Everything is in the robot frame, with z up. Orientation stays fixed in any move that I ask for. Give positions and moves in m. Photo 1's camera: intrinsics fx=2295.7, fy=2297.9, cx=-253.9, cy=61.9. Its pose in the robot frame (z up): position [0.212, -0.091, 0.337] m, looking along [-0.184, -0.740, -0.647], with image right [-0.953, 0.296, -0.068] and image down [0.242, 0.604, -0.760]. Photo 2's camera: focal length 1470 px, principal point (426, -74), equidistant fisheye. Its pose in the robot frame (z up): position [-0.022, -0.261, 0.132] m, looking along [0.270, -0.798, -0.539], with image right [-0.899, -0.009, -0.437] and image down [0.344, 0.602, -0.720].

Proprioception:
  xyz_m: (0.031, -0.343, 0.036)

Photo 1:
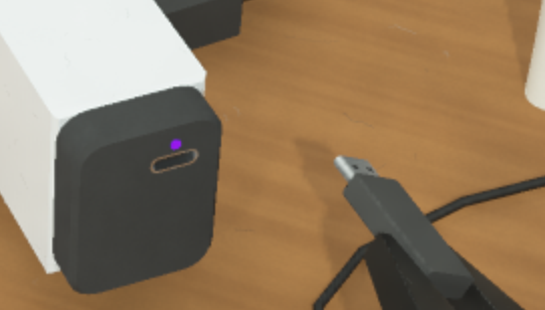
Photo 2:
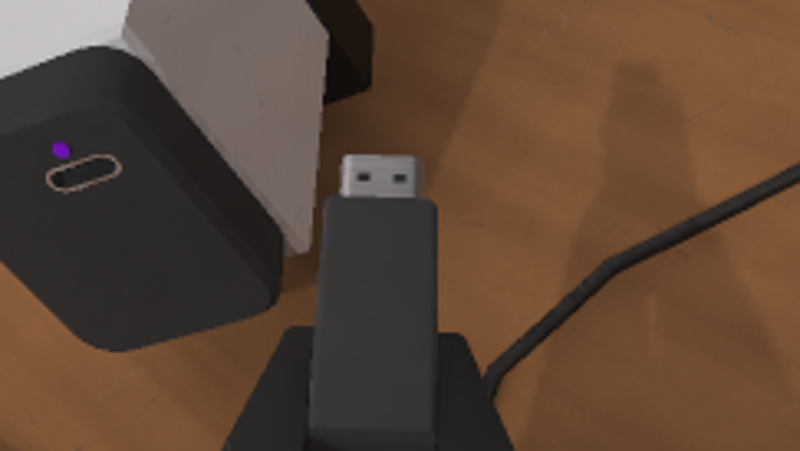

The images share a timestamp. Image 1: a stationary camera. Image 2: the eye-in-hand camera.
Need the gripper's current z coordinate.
0.036 m
